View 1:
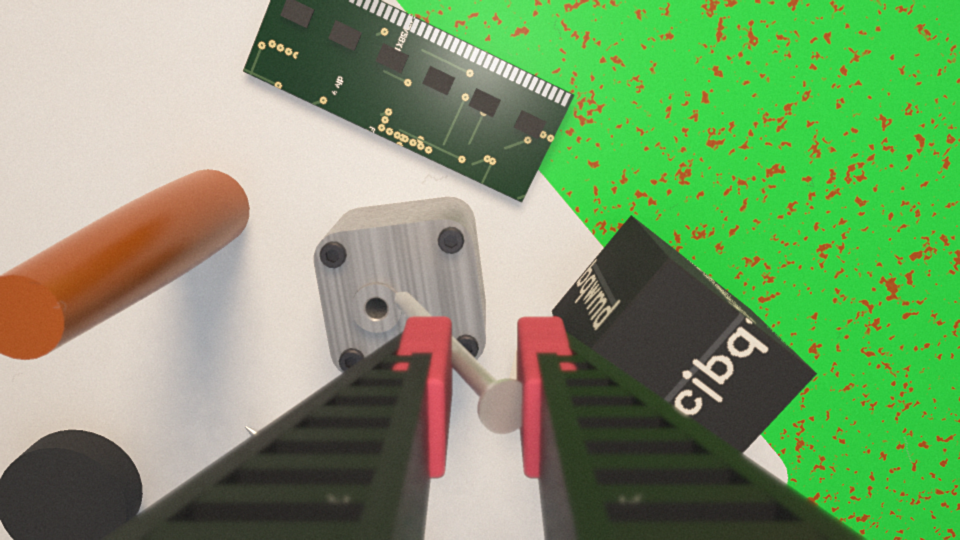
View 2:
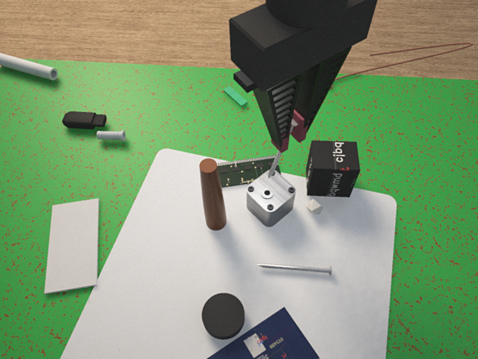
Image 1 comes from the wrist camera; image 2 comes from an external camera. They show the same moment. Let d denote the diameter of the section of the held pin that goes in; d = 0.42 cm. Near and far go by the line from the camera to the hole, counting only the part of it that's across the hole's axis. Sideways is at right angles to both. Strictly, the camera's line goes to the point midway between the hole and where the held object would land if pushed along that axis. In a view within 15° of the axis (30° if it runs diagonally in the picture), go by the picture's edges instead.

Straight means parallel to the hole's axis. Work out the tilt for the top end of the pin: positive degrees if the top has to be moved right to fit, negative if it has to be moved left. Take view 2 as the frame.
-14.6°
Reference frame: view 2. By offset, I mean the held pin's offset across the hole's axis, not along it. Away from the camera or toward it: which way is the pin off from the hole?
away
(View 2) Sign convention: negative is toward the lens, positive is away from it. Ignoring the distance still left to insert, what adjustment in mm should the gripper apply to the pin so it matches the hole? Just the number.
-9.9
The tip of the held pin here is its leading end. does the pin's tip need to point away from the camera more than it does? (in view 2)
yes
